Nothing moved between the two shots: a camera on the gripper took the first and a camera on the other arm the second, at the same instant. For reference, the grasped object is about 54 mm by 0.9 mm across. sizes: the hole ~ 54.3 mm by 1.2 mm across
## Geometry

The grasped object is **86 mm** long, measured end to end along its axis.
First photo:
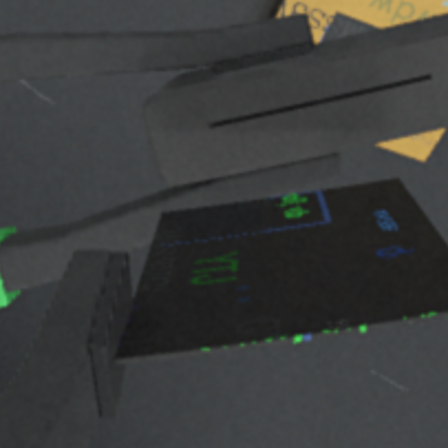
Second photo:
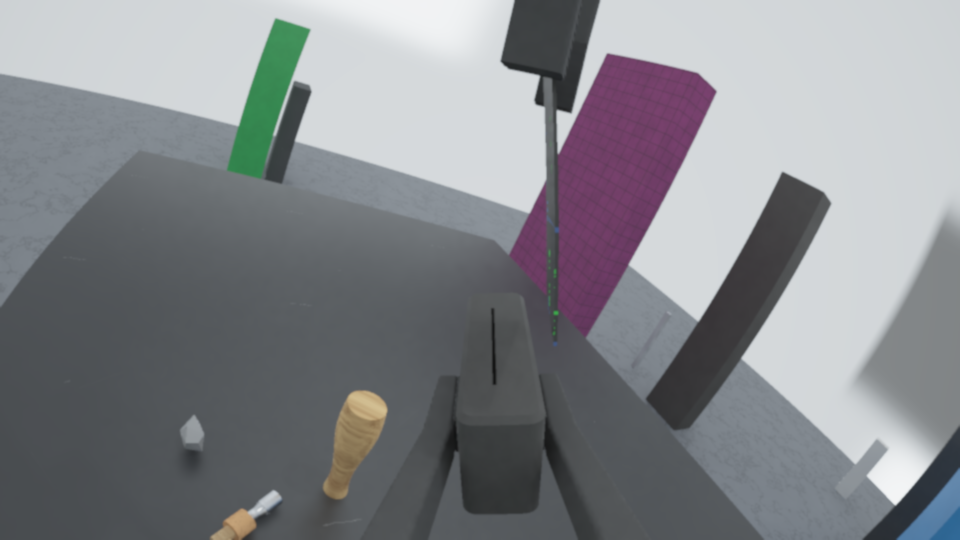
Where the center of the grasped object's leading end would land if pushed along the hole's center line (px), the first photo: (286, 181)

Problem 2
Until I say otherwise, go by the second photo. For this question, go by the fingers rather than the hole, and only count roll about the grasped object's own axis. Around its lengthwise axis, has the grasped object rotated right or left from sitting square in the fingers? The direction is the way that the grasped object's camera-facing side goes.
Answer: Right
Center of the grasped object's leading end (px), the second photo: (550, 314)
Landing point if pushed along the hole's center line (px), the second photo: (548, 356)
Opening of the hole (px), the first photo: (318, 102)
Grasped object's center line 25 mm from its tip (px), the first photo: (285, 226)

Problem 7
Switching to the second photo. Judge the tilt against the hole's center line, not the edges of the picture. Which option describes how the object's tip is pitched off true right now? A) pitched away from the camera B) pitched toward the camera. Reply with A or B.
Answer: B

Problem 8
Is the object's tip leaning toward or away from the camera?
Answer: It's leaning toward the camera.
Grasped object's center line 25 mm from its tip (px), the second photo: (551, 230)
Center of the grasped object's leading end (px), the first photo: (280, 197)
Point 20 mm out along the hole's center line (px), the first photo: (313, 117)

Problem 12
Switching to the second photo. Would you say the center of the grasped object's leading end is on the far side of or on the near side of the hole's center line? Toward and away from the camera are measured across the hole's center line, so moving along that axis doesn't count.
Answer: Near side
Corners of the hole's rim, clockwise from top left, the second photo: (491, 308), (494, 308), (496, 382), (492, 383)

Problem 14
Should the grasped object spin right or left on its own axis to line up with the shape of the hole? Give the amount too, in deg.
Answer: Right, 5.3 degrees
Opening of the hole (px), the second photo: (493, 340)
